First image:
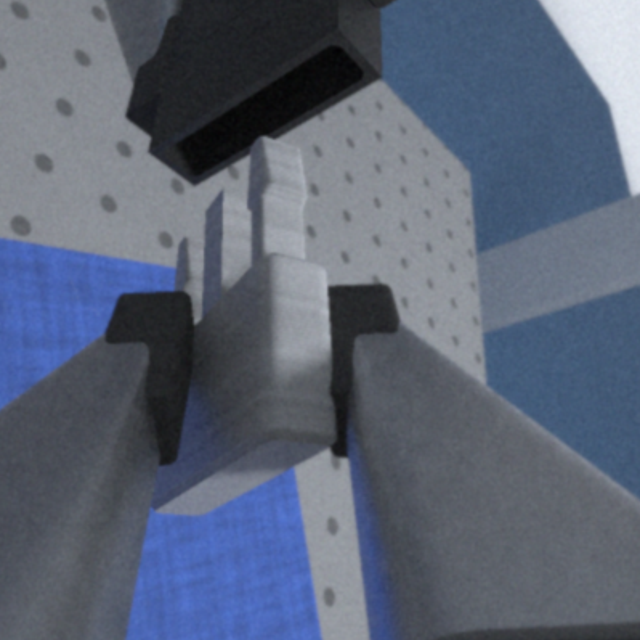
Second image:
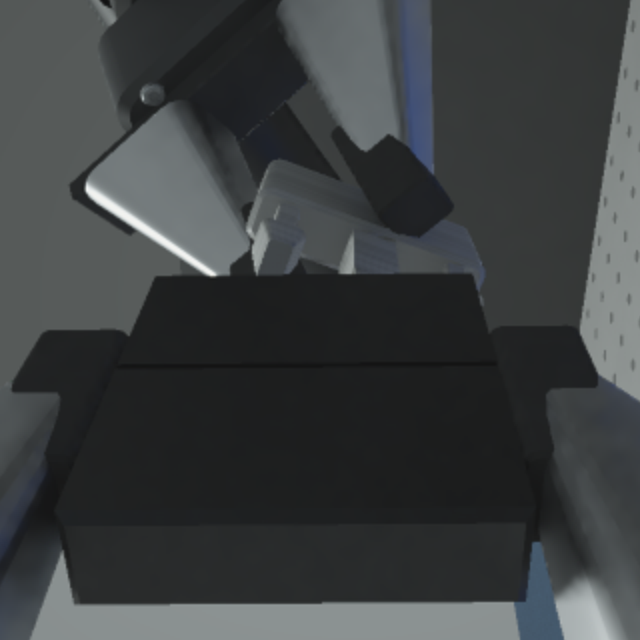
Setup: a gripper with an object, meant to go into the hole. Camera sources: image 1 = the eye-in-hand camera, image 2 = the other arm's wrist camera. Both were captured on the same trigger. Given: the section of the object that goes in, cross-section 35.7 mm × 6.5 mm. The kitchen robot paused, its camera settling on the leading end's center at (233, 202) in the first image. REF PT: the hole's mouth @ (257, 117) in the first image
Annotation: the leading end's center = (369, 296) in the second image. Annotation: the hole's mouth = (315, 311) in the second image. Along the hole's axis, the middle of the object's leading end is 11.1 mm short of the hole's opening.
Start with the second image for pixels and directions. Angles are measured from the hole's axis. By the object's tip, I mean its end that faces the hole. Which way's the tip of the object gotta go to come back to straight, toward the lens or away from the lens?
Away
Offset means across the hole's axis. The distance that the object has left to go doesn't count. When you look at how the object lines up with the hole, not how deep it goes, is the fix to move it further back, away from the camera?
No
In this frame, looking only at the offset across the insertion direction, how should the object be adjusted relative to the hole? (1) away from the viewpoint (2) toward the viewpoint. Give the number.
2
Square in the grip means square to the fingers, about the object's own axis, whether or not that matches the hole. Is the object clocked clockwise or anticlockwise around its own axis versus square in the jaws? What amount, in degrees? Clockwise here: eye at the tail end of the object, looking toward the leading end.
clockwise, 29°
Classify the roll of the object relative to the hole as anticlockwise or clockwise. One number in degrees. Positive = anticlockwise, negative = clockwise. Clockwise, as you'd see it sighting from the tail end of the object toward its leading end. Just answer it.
+21
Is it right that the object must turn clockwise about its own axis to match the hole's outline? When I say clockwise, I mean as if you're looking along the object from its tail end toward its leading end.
yes
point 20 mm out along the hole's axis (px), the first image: (246, 216)
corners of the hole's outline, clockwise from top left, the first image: (160, 153), (336, 40), (368, 76), (194, 178)
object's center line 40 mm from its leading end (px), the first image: (230, 458)
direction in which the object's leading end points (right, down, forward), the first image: [-0.04, -0.86, 0.51]
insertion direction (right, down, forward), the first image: [0.04, -0.81, 0.58]
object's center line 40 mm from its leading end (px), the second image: (365, 220)
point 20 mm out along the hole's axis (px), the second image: (319, 247)
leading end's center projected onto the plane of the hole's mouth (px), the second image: (371, 336)
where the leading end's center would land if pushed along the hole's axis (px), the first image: (240, 150)
